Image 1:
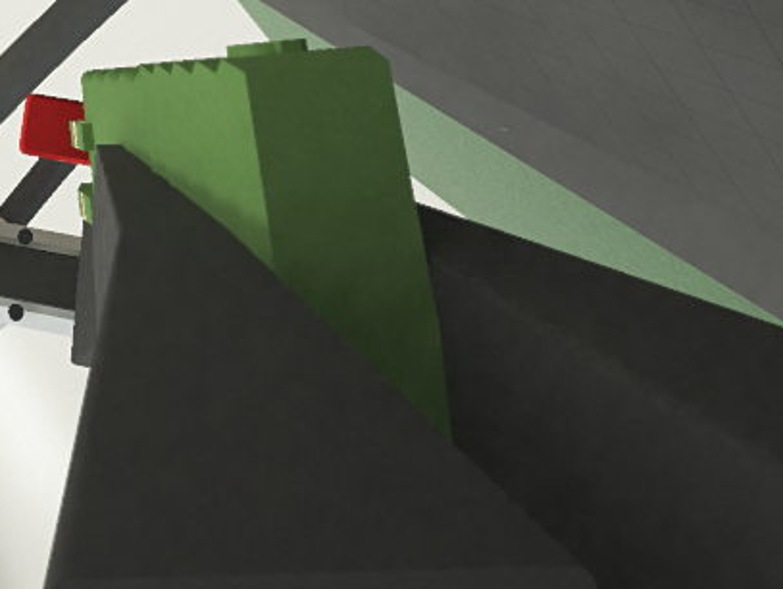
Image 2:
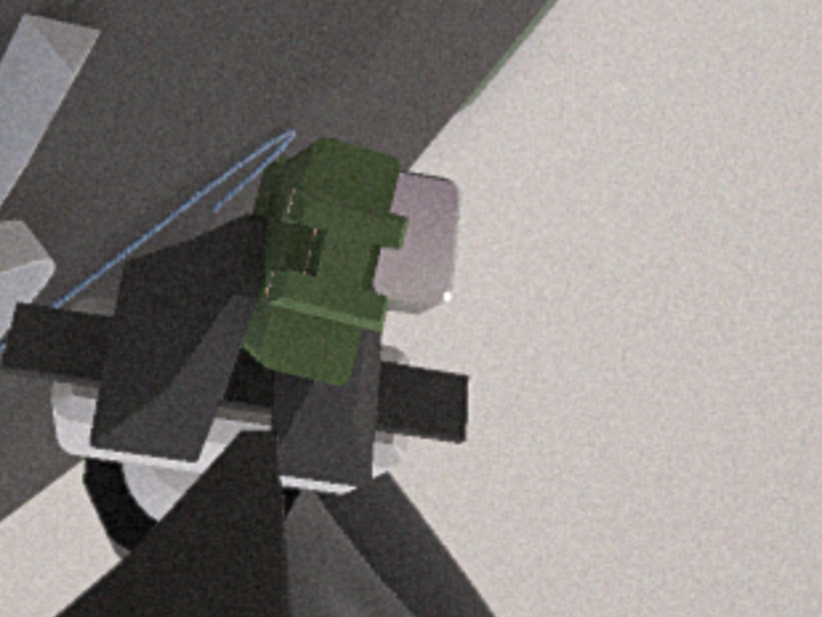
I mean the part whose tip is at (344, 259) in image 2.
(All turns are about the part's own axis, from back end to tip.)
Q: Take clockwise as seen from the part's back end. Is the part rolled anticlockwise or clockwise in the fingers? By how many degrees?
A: anticlockwise, 5 degrees
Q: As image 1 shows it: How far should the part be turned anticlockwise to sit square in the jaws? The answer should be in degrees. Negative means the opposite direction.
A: -5
